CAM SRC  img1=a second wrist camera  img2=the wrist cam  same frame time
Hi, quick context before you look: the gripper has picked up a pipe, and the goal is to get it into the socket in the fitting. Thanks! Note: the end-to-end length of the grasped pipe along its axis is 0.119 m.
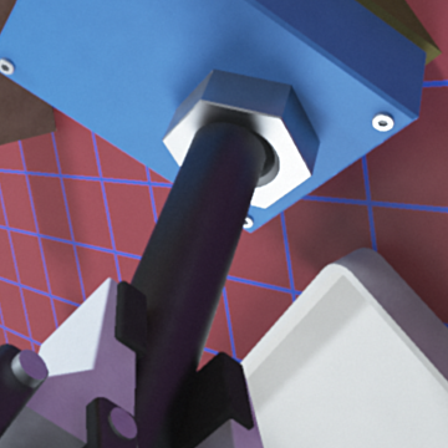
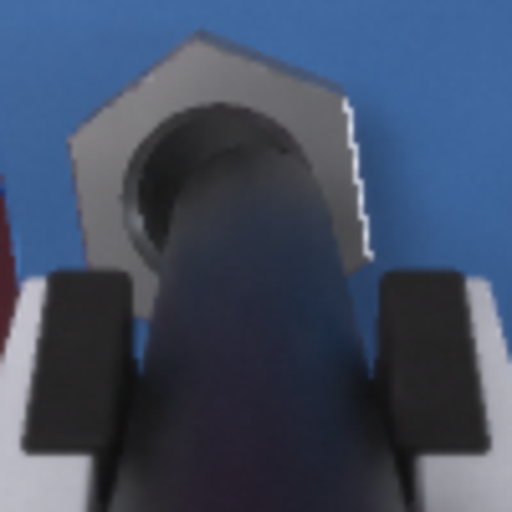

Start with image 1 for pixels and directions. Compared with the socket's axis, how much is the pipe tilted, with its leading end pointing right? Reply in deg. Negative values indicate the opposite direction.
0.5

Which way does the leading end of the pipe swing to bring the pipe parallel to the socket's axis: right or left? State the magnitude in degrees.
0.5 deg left

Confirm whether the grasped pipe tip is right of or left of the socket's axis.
Left

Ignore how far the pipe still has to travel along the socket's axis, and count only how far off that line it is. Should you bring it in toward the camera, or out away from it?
Out away from it

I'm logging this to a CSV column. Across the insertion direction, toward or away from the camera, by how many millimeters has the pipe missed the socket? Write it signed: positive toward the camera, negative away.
3.8
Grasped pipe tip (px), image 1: (228, 150)
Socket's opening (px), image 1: (235, 157)
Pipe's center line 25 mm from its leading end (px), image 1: (198, 229)
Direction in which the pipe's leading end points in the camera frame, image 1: [0.33, -0.69, 0.64]
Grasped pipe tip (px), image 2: (251, 223)
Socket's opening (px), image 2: (219, 200)
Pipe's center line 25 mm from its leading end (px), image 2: (252, 282)
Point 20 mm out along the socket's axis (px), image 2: (214, 242)
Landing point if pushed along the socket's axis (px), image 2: (251, 220)
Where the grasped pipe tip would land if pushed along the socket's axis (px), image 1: (230, 145)

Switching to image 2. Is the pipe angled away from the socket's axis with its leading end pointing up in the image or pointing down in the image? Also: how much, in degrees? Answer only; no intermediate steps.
0.2 deg down
